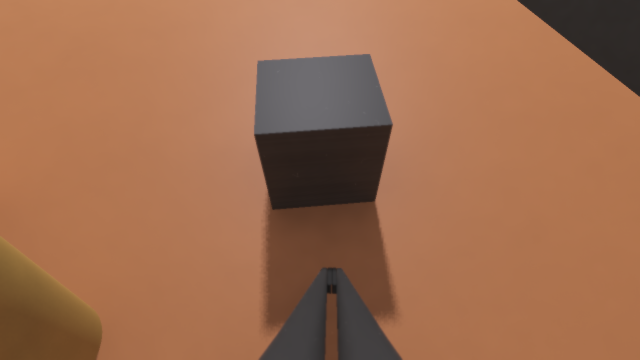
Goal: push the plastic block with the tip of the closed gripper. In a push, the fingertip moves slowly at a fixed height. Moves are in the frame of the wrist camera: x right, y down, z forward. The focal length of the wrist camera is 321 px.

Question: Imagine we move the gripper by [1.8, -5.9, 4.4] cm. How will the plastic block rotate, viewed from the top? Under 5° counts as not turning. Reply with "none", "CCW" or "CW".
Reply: CCW
